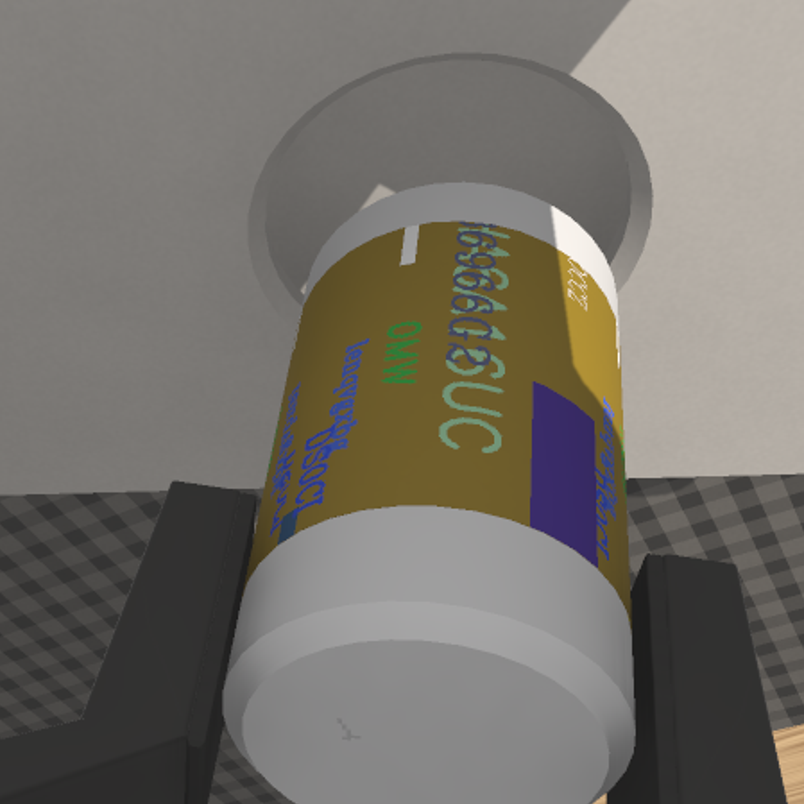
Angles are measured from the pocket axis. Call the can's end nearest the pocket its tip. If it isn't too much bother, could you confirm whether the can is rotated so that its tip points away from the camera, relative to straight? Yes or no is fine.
Yes
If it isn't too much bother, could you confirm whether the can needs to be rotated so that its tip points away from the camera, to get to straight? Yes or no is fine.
No
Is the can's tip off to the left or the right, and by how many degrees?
The right, 7°
